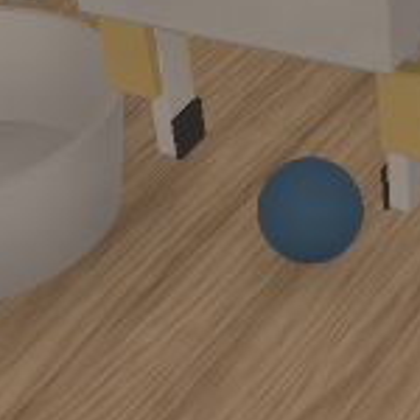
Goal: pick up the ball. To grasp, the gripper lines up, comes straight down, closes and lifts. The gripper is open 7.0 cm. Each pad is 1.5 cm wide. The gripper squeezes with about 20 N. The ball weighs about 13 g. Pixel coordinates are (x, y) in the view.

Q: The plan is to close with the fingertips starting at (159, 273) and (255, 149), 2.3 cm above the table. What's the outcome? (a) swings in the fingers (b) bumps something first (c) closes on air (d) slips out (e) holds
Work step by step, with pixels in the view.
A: Way in: clear.
Between the pads: nothing. They close 0.4 cm to the side of it.
Answer: c
